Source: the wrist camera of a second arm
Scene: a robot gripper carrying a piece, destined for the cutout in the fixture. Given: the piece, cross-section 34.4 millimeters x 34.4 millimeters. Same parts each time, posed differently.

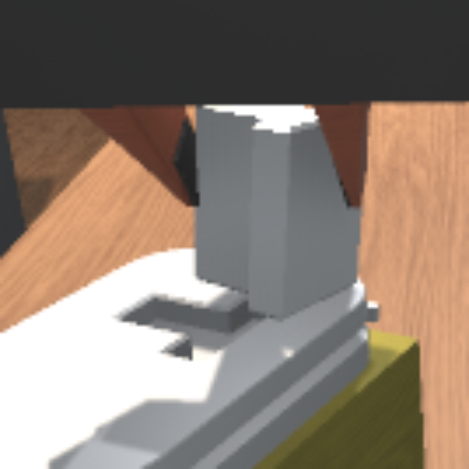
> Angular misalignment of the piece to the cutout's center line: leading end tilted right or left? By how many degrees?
8° left
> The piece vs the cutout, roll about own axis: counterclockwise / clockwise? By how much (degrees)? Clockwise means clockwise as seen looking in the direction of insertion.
1° clockwise
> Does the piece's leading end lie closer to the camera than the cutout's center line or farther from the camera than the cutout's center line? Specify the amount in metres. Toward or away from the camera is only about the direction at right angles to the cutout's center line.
0.004 m farther
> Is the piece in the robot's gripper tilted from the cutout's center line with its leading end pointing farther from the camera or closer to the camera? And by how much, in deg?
3° closer
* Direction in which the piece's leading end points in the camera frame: [-0.05, 0.95, 0.31]
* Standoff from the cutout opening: 0.003 m

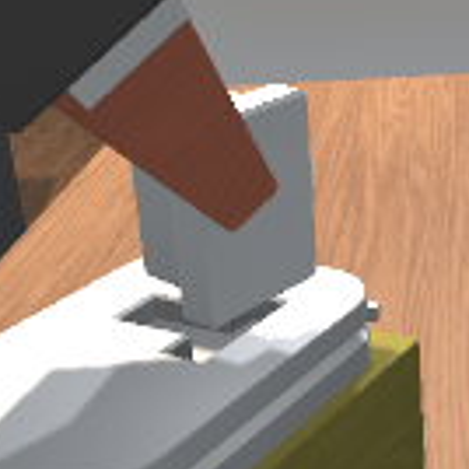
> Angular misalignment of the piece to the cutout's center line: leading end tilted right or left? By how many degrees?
1° left
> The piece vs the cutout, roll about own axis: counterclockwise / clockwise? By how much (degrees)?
9° clockwise
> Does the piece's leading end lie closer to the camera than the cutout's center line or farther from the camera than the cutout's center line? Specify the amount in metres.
0.012 m closer
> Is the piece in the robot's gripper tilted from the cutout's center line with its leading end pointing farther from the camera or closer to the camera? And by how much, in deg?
3° farther
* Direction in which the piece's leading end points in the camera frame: [0.05, 0.91, 0.42]
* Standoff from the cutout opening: 0.013 m
